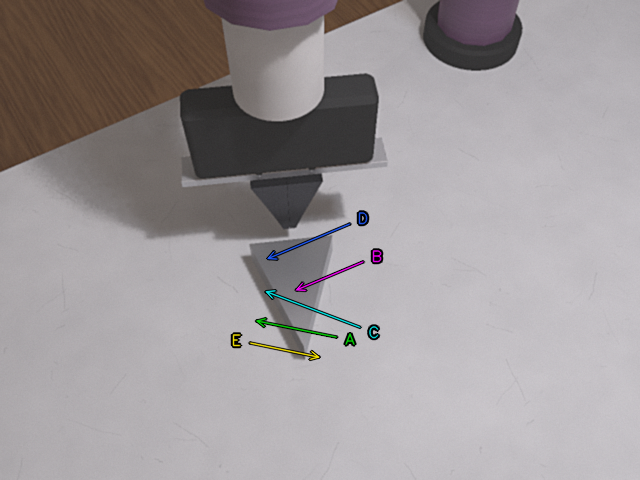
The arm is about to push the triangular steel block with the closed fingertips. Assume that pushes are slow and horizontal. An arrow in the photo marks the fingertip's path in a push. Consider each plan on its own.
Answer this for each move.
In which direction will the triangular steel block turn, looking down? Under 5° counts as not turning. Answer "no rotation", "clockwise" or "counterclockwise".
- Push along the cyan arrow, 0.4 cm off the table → clockwise
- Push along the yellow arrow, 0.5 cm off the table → counterclockwise
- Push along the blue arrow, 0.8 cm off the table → counterclockwise
